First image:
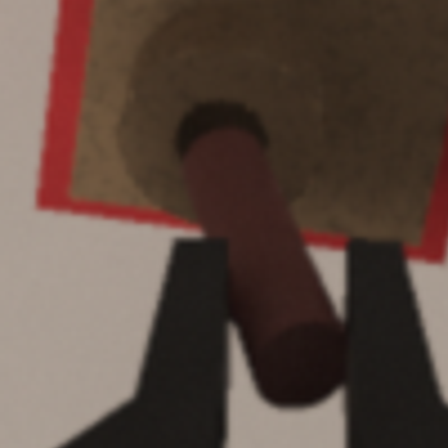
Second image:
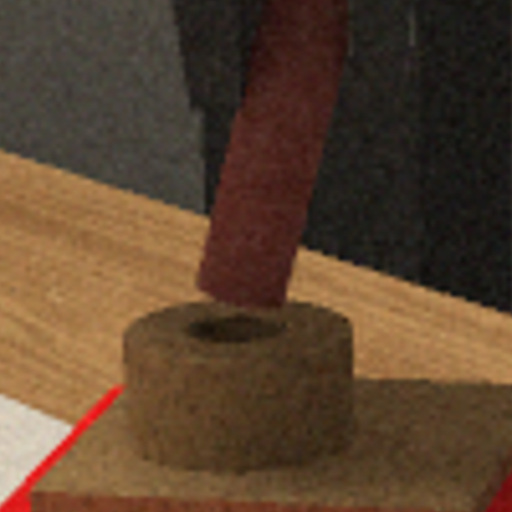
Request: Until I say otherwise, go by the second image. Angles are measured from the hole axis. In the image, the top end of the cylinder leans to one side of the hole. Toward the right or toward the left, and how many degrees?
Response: Toward the right, 15°

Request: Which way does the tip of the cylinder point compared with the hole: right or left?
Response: Left

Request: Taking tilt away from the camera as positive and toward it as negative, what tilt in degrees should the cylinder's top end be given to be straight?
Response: +2°

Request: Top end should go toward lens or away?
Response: away
